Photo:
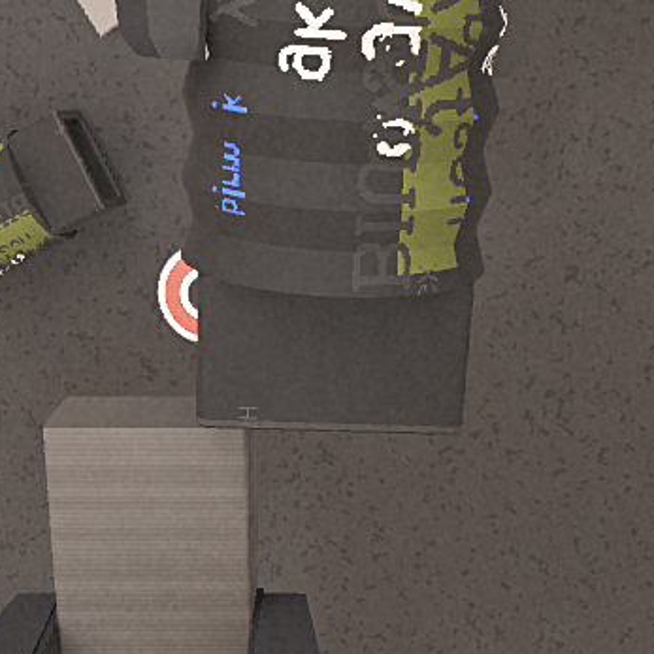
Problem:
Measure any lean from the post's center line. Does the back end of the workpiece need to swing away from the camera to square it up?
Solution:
Yes
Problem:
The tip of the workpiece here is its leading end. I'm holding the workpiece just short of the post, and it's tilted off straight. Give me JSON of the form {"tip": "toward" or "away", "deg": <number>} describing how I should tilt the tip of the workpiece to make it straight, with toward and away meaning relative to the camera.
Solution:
{"tip": "toward", "deg": 4.7}
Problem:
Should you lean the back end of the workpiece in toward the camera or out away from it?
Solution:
away
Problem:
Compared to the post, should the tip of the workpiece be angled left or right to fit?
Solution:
Right.
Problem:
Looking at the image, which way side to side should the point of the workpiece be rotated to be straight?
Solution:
Right
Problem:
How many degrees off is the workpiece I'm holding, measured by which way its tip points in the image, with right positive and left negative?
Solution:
-2.8°
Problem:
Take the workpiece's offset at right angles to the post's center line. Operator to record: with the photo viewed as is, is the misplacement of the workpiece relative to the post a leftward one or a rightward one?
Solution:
Rightward
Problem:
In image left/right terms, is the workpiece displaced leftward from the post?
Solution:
No
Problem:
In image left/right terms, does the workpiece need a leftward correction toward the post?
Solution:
Yes
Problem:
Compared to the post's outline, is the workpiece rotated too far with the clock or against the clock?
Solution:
against
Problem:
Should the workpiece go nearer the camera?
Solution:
No
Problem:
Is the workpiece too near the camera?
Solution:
Yes
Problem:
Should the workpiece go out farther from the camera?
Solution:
Yes
